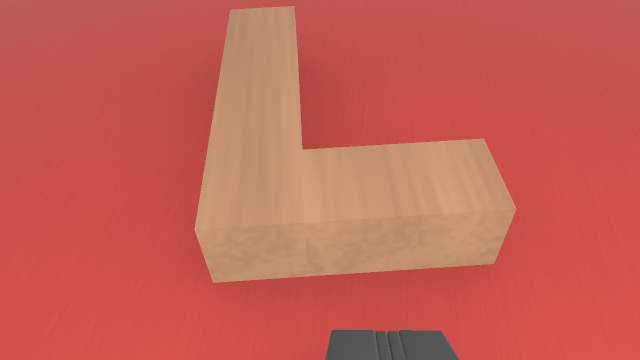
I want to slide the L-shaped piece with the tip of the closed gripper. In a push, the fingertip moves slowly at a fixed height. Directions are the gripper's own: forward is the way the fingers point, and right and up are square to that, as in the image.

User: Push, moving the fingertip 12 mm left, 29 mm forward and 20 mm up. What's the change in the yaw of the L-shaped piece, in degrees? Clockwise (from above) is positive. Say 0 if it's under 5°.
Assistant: 0
